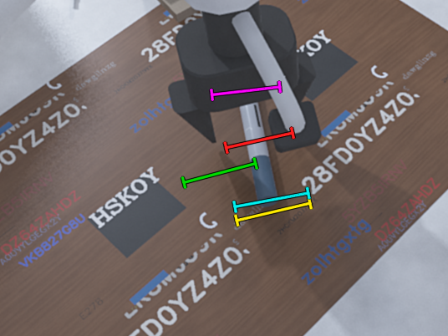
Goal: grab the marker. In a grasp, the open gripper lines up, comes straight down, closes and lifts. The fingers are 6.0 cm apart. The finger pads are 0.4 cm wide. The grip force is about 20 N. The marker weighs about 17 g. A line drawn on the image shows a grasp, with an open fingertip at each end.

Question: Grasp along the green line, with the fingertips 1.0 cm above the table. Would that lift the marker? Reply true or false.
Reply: false
